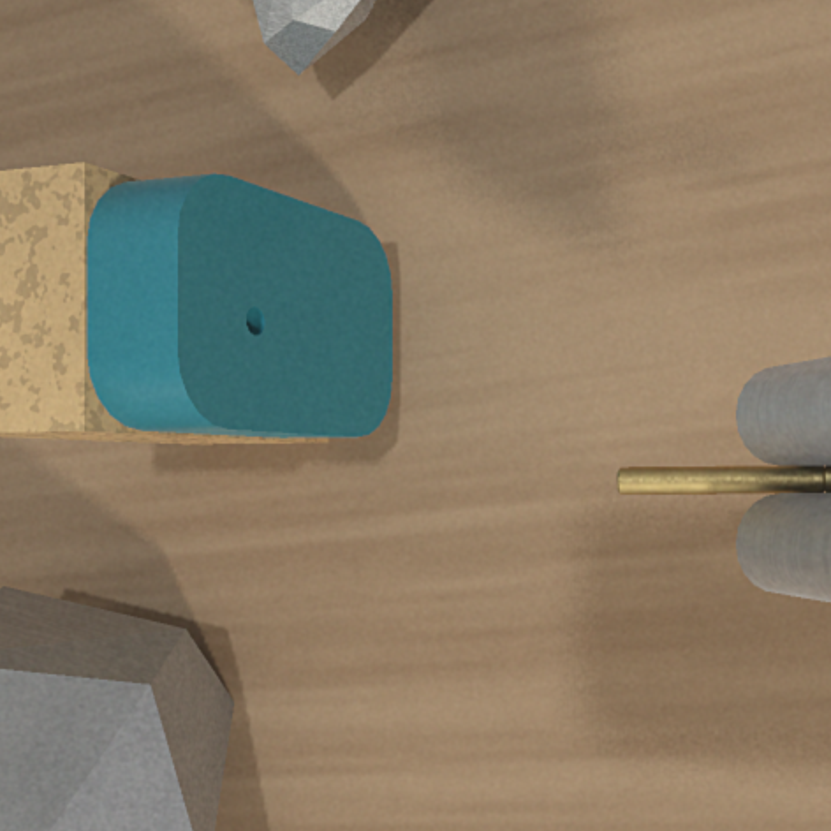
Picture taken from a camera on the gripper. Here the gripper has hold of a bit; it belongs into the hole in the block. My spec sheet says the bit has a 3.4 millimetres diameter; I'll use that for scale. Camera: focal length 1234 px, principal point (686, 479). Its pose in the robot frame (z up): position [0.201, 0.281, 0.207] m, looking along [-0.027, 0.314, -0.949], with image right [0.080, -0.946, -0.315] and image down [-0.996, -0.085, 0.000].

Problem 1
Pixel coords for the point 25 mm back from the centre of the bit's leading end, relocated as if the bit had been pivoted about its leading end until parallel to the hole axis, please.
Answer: (821, 481)

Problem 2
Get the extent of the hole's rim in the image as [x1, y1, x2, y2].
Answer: [246, 306, 264, 335]

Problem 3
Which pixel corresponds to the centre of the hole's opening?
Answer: (255, 321)

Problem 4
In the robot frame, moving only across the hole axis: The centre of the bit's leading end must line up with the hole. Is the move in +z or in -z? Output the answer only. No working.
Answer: -z

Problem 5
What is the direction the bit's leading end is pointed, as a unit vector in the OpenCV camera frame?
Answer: [-1.00, 0.01, 0.09]

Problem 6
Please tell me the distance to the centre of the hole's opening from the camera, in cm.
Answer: 20.3 cm

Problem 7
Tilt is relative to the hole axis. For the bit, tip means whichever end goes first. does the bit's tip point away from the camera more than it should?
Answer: no

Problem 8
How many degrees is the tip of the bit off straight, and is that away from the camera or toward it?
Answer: 13°, toward the camera

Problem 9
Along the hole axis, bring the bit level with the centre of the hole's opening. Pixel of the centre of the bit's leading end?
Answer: (160, 480)

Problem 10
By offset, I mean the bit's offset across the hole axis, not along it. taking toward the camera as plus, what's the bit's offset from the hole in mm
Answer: +22.2 mm

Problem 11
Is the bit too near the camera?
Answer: Yes

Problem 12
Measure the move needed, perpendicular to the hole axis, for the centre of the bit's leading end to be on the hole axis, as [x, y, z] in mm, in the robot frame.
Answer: [24.5, 2.1, -20.3]

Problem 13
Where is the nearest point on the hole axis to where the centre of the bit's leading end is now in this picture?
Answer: (673, 301)

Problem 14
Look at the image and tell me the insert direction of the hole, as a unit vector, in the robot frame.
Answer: [-0.08, 1.00, 0.00]

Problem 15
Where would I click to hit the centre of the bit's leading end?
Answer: (618, 481)
